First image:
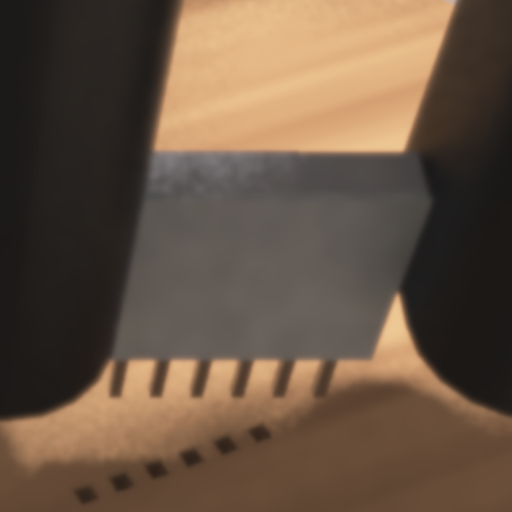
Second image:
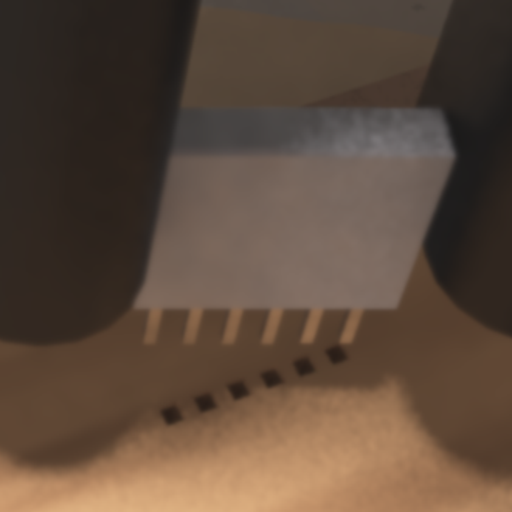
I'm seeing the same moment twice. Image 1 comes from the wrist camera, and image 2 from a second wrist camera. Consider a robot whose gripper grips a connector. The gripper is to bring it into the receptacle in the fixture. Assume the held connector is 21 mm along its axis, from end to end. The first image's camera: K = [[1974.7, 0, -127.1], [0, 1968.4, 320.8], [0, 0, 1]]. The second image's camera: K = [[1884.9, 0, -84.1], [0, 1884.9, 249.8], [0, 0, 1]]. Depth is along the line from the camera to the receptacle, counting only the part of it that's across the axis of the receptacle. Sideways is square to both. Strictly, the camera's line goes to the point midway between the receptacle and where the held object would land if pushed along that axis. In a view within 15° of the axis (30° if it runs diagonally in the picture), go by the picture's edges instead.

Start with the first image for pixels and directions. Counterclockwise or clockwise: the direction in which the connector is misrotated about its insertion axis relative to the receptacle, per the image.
clockwise

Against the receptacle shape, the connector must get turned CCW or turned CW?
CCW

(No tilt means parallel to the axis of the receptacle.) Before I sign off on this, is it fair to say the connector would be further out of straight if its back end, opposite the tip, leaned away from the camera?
No

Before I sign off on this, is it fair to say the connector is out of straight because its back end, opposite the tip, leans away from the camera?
No

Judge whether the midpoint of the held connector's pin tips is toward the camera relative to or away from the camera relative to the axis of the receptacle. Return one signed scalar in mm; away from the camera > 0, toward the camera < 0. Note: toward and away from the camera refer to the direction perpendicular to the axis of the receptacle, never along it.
1

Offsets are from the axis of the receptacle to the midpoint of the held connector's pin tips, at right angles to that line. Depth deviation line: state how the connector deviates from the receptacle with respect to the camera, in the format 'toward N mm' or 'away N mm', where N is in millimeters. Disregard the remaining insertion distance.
away 1 mm

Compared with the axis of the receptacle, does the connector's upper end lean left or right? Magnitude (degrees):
right, 3°

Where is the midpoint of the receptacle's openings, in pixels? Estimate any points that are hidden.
(174, 462)

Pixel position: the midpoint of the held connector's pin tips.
(216, 392)

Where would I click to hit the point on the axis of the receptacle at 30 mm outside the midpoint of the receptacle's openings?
(232, 115)

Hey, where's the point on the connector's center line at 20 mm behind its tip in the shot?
(274, 181)

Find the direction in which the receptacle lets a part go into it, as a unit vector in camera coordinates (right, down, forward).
[0.01, 0.67, 0.74]

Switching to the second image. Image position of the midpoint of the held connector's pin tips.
(246, 338)

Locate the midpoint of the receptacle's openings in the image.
(255, 383)

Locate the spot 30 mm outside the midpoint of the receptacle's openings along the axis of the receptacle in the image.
(366, 126)

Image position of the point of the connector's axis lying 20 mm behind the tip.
(303, 137)

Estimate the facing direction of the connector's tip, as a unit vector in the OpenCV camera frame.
[-0.02, 0.60, 0.80]

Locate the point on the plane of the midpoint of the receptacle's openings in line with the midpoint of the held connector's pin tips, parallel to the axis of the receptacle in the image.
(227, 386)

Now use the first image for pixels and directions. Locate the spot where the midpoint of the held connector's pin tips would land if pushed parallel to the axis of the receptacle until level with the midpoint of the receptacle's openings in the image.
(204, 458)

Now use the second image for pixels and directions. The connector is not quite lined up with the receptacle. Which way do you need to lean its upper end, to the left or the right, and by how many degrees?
To the right, 4°

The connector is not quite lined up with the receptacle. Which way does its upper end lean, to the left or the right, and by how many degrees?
To the left, 4°

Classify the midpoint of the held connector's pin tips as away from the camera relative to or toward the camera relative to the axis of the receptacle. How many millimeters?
toward, 1 mm
